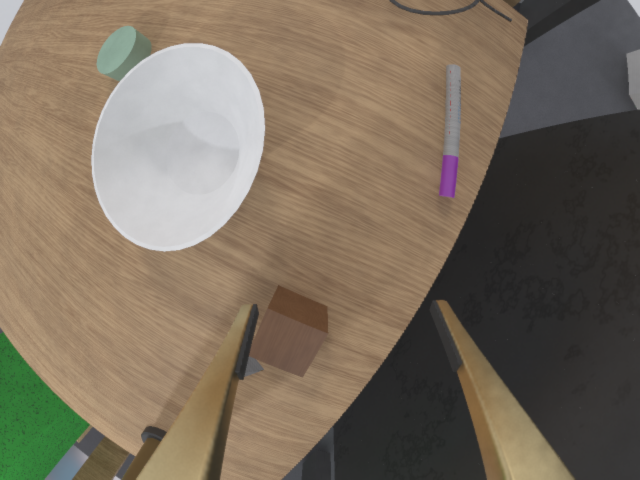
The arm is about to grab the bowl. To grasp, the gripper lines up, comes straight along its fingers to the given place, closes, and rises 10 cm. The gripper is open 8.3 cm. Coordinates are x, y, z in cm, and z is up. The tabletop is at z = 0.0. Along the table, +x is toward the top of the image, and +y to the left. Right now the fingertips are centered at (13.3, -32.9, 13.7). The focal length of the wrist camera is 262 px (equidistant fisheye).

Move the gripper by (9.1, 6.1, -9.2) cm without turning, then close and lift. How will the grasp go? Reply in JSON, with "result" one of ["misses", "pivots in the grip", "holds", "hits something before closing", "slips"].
{"result": "pivots in the grip"}
